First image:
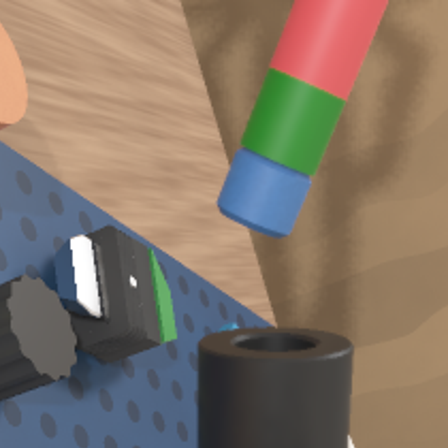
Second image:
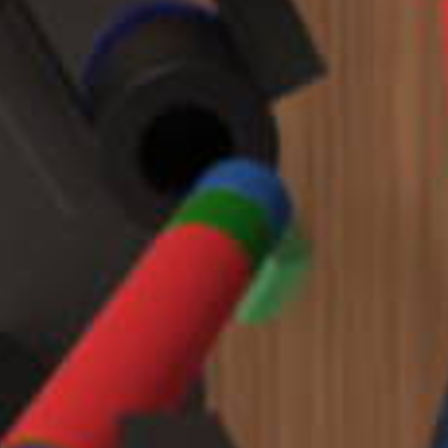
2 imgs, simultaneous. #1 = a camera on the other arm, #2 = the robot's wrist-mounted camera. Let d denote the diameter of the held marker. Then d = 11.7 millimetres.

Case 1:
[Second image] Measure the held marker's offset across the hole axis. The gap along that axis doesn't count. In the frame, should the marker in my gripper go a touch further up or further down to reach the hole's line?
up
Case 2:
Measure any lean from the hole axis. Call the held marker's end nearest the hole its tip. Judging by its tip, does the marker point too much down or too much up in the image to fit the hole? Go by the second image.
up
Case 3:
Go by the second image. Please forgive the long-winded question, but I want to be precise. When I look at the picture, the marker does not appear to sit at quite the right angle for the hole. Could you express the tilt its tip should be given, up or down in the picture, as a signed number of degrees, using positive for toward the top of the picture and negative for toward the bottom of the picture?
-10°
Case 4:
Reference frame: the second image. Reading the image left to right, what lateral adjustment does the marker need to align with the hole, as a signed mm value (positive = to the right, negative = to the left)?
-5.8 mm
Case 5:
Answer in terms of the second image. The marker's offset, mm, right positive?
5.8 mm
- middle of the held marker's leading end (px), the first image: (250, 224)
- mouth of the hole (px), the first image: (275, 341)
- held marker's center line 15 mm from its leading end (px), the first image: (292, 122)
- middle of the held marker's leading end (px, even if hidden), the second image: (245, 203)
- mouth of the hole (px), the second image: (188, 153)
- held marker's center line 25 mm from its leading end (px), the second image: (185, 290)
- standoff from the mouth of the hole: 16.1 mm
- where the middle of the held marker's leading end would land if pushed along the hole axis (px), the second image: (233, 173)
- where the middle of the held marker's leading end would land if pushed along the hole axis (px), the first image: (249, 334)
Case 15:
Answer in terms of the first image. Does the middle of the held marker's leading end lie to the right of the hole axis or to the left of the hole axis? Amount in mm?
4.0 mm left
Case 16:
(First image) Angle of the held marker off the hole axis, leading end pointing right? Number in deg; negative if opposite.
-22
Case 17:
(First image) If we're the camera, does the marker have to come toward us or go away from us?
toward us
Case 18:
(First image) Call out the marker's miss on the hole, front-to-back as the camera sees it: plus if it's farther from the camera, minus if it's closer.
+4.9 mm
